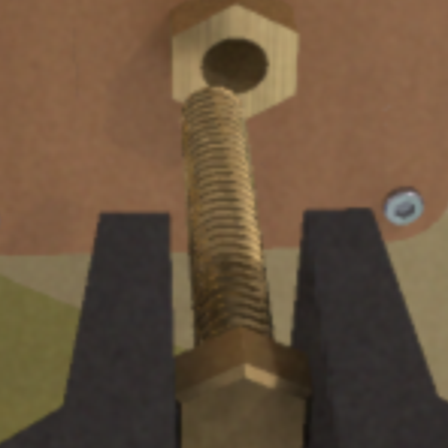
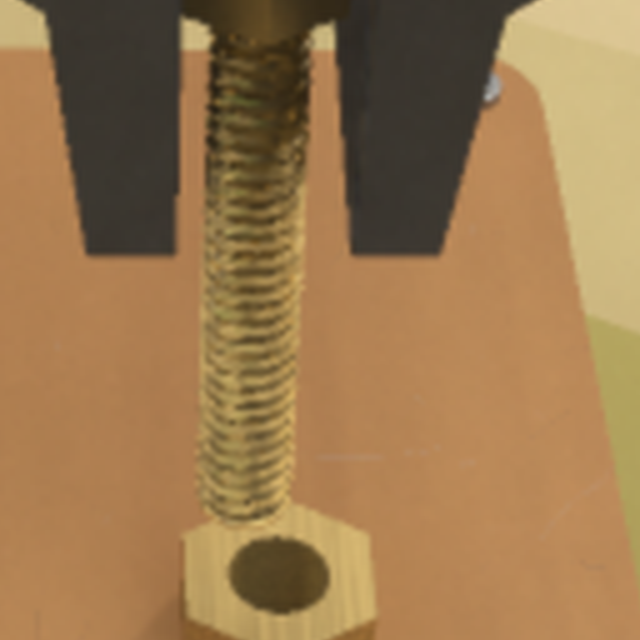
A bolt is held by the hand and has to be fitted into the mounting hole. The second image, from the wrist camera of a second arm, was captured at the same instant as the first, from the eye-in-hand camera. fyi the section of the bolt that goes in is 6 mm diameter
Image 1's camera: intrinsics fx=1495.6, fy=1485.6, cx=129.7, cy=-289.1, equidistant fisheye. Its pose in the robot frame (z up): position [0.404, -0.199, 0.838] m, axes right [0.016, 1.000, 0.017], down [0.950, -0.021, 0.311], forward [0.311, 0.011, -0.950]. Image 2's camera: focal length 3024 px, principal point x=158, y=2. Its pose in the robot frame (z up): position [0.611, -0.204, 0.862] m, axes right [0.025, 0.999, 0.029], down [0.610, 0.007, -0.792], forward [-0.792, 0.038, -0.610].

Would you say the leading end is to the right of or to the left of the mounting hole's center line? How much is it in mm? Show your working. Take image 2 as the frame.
Leading end at x=243, y=499, mounting hole at x=279, y=574
Gap along the axis ≈ 7.4 mm
Pushed straight in, it lands at x=238, y=579
Its miss has a component of 40.6 px to the left
Scale that way ≈ 15.67 px/mm
Offset = 40.6 / 15.67 = 2.6 mm
Answer: left, 2.6 mm
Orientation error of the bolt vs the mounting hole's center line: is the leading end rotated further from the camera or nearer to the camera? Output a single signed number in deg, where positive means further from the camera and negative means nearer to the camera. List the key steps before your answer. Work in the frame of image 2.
If it were straight, the bolt would be seen about 43° from end-on
It's seen about 46° from end-on
Its tail end leans 46 - 43 = 3° further from the camera, so its leading end points nearer to the camera
Answer: -3
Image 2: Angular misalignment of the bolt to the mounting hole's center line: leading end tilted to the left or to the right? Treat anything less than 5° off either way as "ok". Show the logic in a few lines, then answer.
Leading end at x=243, y=499
30 mm back along its center line: x=257, y=112
If it were straight, that would be at x=267, y=130
The difference has a component of 11.5 px to the left
At about 17.71 px/mm, that's 11.5 / 17.71 = 0.6 mm
Its tail end leans asin(0.6 / 30) = 1° that way, so its leading end points to the right
Answer: ok
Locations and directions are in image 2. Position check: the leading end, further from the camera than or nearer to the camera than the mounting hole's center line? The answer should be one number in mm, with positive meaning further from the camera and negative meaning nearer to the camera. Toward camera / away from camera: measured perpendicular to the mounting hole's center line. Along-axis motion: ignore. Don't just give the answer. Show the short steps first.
Image 2: leading end at x=243, y=499, mounting hole at x=279, y=574
Image 1: leading end at x=212, y=112, mounting hole at x=234, y=66
Let g be the gap along the axis, d the offset away from image 2's camera, and s the offset to the right in image 2
s ≈ -2.6 mm
In image 2 it looks 4.4 mm out along the axis: 0.67 g + 0.74 d + 0.01 s = 4.4
In image 1 it looks 3.9 mm out along the axis: 0.53 g - 0.82 d + 0.21 s = 3.9
Solving: g = 7.3 mm, d = -0.7 mm
Answer: -0.7
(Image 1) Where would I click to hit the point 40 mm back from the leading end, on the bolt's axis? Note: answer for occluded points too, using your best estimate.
x=239, y=397
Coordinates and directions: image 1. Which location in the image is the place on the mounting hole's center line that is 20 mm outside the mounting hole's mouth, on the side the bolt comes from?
x=253, y=188
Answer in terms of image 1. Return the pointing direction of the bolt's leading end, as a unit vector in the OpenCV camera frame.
[0.00, -0.26, 0.97]
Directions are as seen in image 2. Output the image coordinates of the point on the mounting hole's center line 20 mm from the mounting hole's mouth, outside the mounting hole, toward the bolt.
x=296, y=348
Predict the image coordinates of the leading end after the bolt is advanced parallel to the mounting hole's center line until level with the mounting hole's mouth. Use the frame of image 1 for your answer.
x=207, y=70
